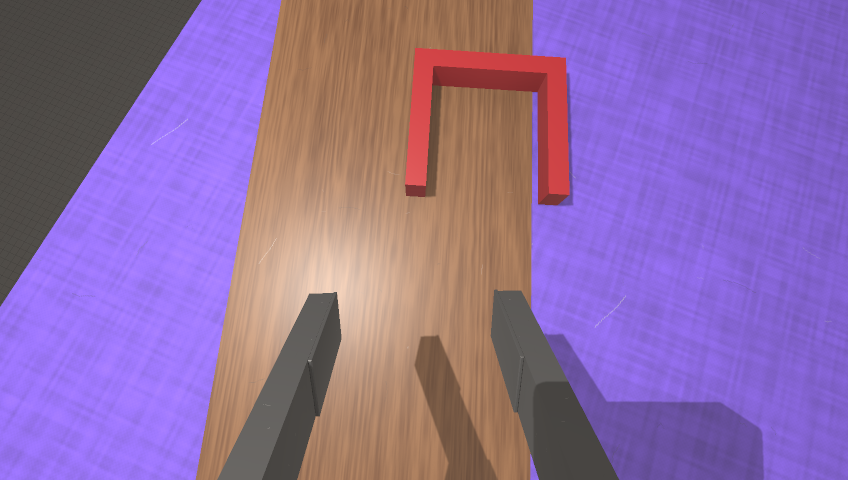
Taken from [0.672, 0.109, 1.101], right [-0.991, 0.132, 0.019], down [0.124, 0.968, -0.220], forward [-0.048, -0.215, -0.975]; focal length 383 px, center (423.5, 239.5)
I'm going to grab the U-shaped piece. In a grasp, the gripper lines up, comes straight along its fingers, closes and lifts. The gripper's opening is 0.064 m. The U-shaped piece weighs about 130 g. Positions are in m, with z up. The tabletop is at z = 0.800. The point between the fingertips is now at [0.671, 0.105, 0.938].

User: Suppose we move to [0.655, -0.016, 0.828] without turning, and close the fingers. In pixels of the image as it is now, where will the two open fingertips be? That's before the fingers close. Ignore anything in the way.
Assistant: [375, 157] and [458, 156]

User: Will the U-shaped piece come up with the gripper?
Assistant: Yes.

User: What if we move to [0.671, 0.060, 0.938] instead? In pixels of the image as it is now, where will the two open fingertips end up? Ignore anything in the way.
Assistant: [331, 213] and [475, 212]

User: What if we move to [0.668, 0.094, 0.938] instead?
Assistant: [345, 289] and [495, 287]
